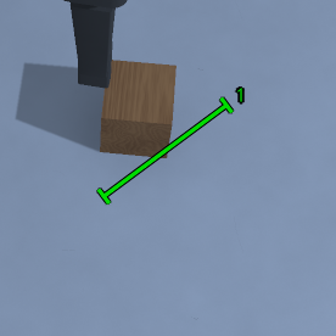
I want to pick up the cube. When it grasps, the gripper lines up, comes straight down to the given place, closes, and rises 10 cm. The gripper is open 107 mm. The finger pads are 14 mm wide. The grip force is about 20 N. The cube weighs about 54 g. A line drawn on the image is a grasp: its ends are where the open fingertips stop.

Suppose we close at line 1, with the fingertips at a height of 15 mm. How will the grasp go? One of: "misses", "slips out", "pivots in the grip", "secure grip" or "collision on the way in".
slips out
